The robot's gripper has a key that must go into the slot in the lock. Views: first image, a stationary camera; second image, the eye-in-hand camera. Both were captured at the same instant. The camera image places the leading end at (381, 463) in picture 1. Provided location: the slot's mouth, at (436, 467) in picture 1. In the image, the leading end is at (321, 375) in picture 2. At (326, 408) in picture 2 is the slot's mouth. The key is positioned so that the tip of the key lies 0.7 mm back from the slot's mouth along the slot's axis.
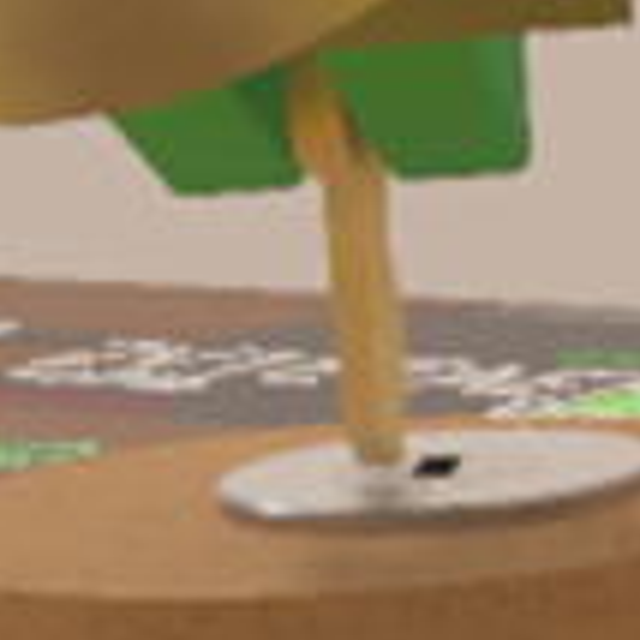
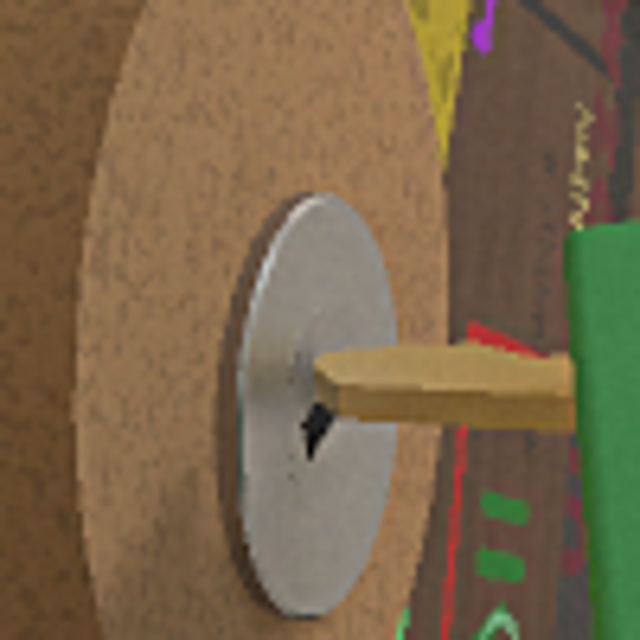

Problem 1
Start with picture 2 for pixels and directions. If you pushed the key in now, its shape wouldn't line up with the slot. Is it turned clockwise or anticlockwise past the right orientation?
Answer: It's turned clockwise past it.
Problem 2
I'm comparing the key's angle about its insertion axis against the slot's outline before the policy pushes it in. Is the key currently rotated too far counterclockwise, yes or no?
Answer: No.
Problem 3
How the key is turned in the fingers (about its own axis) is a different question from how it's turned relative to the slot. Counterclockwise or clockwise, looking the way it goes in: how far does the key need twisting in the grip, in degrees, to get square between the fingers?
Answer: counterclockwise, 9 degrees
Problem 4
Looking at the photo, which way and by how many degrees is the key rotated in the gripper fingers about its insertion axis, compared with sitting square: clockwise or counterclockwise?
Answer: clockwise, 9°
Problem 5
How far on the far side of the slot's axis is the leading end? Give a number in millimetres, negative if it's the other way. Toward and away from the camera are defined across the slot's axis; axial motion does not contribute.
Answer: -3.1
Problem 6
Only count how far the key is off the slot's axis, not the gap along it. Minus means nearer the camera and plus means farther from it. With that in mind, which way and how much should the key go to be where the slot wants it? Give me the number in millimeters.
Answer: +3.1 mm
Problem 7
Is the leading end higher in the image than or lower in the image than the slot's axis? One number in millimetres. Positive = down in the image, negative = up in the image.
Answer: -2.2
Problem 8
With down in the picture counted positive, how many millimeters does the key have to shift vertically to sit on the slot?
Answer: 2.2 mm
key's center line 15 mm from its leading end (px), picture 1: (362, 243)
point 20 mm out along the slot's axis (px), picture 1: (411, 173)
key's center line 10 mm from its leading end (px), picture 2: (459, 382)
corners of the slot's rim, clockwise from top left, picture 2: (345, 355), (351, 392), (307, 461), (300, 423)
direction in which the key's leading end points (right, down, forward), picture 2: [-0.94, 0.02, 0.34]
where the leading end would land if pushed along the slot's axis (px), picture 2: (312, 375)
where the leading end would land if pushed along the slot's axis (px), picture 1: (382, 473)
